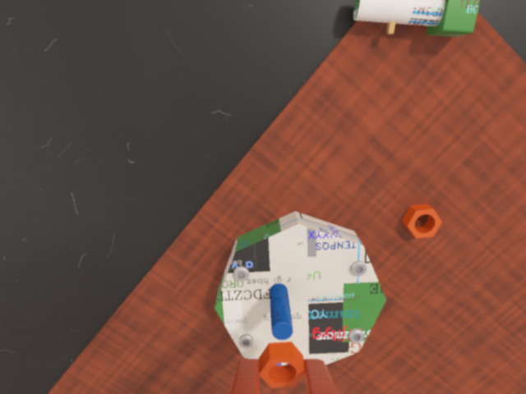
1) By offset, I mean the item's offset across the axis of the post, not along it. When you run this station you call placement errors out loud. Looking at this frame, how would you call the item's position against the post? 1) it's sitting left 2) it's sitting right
1
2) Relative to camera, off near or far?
Far
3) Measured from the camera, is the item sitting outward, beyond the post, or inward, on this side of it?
Outward
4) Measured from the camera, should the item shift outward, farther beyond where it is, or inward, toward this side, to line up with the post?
Inward
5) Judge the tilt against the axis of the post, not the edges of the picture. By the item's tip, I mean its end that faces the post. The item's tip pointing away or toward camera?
toward
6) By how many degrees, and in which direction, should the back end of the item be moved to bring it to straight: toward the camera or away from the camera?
7.1°, toward the camera
